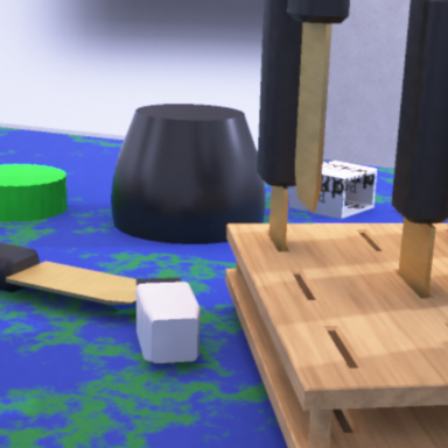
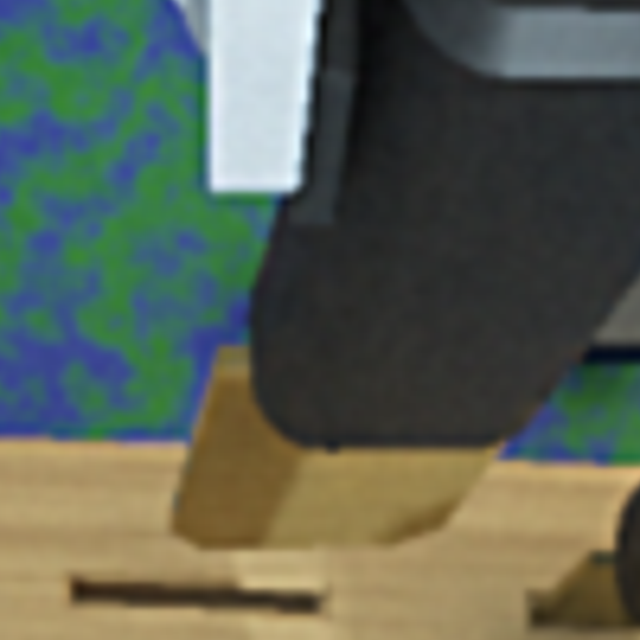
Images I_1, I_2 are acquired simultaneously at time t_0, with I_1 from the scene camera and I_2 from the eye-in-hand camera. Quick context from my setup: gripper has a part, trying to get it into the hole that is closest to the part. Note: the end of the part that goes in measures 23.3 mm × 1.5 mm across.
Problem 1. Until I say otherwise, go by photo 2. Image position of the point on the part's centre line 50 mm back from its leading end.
[388, 361]
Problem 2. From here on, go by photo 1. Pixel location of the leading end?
[305, 205]
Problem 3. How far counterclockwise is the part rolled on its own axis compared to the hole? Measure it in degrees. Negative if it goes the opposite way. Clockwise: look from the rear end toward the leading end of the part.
3
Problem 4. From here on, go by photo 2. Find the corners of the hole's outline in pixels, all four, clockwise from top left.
[71, 577], [323, 588], [322, 612], [71, 602]
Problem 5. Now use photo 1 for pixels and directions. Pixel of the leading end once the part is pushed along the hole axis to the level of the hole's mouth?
[301, 277]
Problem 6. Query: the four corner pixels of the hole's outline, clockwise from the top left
[292, 271], [300, 271], [317, 299], [309, 299]
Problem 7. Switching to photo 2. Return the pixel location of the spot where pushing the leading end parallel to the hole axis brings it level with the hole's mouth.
[264, 602]
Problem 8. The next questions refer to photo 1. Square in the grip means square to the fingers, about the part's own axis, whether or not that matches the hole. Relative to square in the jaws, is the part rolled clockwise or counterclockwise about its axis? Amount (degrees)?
counterclockwise, 2 degrees
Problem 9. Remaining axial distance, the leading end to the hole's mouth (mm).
22.3 mm
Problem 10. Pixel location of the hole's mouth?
[304, 284]
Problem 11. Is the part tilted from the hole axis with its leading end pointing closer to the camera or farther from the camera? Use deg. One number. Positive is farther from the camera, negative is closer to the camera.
0
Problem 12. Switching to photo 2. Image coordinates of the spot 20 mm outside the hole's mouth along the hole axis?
[218, 543]
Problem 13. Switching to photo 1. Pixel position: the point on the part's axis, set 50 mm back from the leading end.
[316, 27]
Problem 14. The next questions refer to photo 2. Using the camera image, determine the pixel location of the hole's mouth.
[197, 595]
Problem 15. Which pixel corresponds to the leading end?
[294, 544]
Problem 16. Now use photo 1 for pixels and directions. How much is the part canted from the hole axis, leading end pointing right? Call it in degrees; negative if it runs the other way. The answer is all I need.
0
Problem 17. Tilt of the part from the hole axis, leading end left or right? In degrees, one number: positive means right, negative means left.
0
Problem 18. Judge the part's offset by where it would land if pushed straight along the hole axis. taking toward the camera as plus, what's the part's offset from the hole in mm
-6.4 mm
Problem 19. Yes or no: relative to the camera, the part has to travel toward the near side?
Yes
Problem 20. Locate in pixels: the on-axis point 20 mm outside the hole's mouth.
[308, 218]
